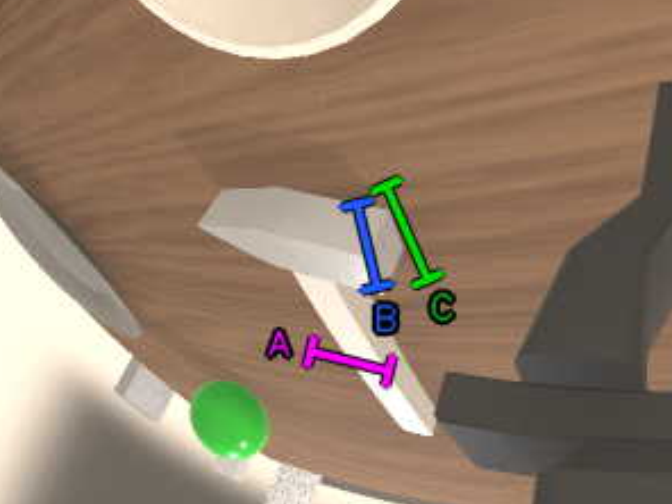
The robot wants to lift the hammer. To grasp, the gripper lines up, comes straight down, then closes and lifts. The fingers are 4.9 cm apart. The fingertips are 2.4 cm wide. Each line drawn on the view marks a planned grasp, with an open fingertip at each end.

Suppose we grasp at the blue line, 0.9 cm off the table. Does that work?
Yes
